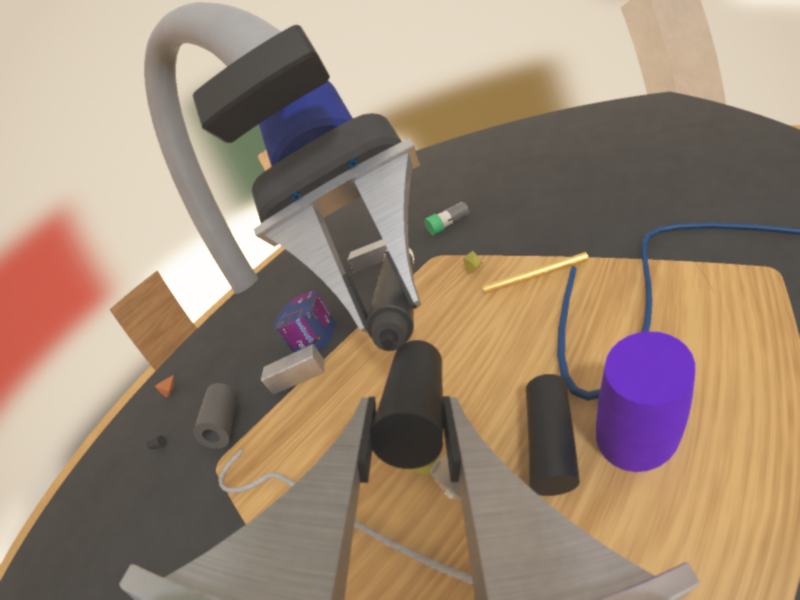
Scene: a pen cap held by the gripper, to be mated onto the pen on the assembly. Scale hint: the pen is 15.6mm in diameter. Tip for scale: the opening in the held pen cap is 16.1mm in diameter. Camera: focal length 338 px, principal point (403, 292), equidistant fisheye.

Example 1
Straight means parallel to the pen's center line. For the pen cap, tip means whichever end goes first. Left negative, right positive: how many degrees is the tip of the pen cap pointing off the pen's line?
5°
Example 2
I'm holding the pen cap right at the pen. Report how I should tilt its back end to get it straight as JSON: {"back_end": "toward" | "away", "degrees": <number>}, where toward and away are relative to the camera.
{"back_end": "away", "degrees": 9}
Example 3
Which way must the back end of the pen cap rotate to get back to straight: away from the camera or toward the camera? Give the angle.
Away from the camera, 9°
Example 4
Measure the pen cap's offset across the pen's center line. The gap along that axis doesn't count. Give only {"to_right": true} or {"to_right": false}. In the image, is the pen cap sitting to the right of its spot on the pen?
{"to_right": true}
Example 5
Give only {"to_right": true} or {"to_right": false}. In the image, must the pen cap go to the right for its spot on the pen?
{"to_right": false}
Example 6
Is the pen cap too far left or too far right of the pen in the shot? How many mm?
Right, 12.5 mm
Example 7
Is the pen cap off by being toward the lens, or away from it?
Away from the lens, 7.0 mm.
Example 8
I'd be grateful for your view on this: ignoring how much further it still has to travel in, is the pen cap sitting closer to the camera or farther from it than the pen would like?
farther
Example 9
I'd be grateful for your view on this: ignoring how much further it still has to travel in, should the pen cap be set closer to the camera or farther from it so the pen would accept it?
closer
